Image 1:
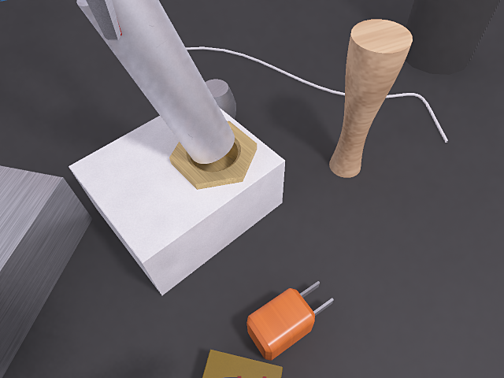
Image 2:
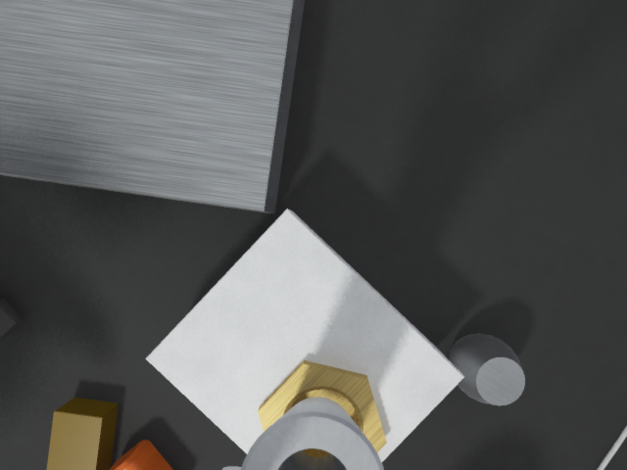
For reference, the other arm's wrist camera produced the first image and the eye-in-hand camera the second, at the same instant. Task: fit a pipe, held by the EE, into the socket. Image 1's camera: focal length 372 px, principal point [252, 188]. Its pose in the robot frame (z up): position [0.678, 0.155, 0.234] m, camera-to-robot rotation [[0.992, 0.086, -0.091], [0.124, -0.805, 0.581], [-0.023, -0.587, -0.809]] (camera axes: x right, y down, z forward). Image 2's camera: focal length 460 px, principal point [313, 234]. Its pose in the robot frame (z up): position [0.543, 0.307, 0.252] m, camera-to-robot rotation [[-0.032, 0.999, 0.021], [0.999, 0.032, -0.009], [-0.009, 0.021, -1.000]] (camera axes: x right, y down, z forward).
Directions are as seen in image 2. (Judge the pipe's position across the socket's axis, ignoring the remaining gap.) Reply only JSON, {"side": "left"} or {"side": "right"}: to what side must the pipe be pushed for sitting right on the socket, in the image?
{"side": "right"}
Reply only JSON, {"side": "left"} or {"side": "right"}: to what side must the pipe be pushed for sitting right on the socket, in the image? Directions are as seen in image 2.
{"side": "right"}
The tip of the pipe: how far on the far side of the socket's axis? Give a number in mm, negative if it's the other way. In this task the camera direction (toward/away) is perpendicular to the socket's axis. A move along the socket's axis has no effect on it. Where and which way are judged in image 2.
0
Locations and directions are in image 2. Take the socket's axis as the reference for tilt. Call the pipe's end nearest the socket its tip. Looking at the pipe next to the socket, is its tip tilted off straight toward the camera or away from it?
Its tip is tilted off away from the camera.
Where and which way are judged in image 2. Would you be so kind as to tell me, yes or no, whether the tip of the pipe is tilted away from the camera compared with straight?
Yes
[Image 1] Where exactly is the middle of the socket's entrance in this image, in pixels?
[213, 150]
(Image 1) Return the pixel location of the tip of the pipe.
[212, 144]
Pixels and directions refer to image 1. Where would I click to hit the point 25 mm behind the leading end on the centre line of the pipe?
[193, 116]
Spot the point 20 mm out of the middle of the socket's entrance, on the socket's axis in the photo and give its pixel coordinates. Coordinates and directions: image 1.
[210, 128]
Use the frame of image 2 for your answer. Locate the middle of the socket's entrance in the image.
[322, 427]
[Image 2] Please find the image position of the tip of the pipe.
[317, 435]
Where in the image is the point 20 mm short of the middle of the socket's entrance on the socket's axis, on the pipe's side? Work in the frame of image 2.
[322, 449]
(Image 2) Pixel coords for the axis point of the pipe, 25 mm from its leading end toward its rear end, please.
[316, 443]
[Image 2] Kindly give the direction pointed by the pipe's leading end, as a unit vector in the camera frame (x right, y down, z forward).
[0.02, 0.30, 0.95]
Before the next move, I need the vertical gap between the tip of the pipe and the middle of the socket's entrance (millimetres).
8
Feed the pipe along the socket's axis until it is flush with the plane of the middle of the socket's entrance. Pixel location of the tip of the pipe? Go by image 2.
[317, 427]
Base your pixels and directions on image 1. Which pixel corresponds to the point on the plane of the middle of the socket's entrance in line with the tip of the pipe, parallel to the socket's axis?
[213, 152]
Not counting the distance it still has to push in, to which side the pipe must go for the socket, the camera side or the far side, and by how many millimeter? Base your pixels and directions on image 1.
To the far side, 2 mm.
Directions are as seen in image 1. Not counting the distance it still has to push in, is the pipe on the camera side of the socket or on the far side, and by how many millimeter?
On the camera side, 2 mm.
